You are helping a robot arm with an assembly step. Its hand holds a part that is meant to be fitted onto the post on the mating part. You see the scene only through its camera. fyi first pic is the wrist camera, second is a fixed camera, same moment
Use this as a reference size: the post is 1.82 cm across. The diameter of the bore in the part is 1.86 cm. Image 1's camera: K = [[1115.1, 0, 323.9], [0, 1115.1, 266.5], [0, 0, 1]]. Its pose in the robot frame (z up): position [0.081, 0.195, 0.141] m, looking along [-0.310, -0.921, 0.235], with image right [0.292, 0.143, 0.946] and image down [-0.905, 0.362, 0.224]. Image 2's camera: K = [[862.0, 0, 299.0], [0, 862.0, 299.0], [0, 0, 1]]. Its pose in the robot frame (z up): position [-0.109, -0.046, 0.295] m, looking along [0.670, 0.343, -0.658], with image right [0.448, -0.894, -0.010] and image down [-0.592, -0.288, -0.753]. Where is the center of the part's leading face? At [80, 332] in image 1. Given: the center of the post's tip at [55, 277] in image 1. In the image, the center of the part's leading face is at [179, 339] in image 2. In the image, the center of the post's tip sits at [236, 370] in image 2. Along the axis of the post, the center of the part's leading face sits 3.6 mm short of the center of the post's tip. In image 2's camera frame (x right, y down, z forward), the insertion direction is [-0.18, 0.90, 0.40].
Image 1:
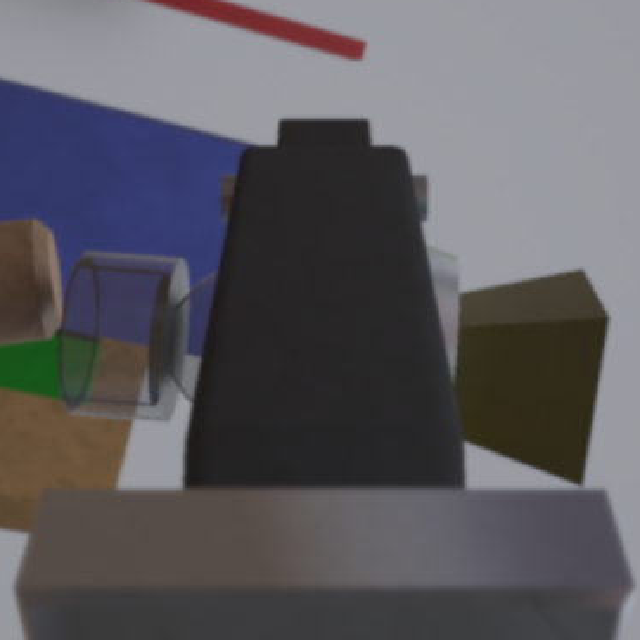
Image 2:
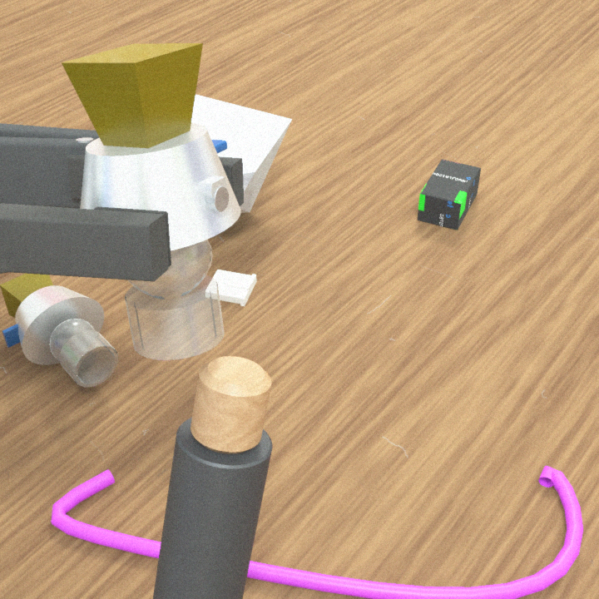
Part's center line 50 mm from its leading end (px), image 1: [441, 362]
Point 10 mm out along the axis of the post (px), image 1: [122, 269]
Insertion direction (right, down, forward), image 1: [-0.98, 0.11, -0.15]
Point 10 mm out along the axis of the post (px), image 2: [242, 334]
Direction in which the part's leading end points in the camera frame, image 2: [0.08, 0.91, 0.41]
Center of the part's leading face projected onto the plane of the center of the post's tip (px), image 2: [177, 352]
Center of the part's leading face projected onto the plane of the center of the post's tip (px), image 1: [53, 335]

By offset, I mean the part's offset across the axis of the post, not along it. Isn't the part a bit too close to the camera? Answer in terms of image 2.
No

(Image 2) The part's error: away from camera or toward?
Away from the camera.

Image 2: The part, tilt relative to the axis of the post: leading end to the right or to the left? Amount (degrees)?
Right, 15 degrees

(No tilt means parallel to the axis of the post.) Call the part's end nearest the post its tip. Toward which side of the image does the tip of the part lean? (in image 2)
Right

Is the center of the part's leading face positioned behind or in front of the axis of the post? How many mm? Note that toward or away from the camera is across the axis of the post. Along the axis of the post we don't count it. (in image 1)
In front, 14 mm

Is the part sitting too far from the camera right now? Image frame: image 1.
No

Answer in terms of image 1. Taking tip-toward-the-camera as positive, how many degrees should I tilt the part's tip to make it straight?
10 degrees
